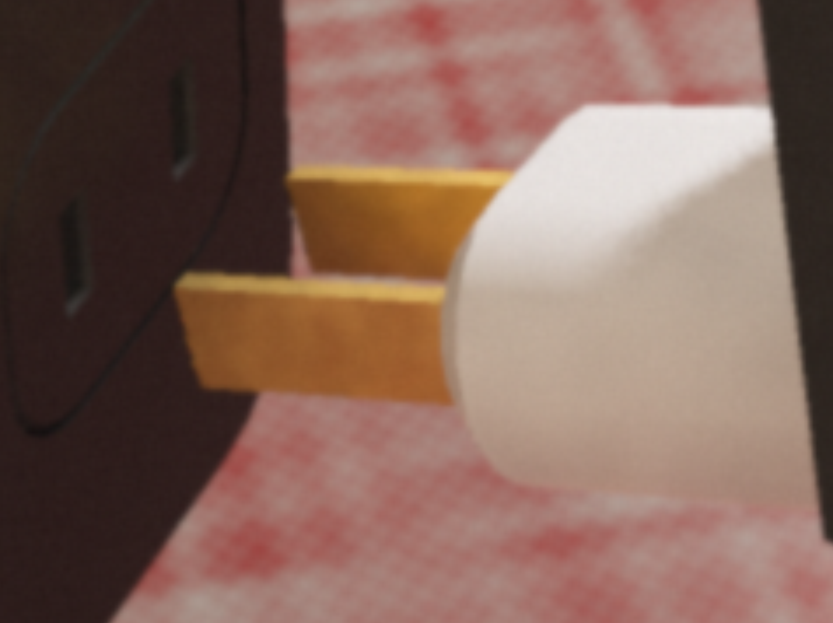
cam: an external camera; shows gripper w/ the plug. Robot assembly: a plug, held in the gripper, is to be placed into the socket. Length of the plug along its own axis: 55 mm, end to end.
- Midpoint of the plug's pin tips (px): (245, 273)
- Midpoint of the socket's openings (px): (131, 183)
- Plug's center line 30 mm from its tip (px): (728, 299)
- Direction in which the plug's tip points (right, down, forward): [-0.81, 0.05, 0.59]
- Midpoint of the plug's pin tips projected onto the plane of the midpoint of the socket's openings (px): (134, 236)
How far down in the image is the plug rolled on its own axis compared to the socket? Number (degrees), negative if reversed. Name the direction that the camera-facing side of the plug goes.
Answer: -9
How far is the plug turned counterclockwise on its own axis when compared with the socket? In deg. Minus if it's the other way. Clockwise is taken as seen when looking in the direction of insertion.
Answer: -9
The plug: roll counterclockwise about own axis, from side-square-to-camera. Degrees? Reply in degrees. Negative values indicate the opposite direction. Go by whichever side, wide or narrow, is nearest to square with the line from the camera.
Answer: 31
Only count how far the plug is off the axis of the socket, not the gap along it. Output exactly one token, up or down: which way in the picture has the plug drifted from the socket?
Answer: down
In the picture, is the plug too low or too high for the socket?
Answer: It's too low in the picture.
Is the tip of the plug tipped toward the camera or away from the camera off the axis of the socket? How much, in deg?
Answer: Away, 13°
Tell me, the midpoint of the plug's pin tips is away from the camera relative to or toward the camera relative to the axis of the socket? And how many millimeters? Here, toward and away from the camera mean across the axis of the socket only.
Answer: Away, 2.9 mm
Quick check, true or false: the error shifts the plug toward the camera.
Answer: False
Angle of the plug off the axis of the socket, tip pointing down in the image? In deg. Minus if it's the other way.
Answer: 13
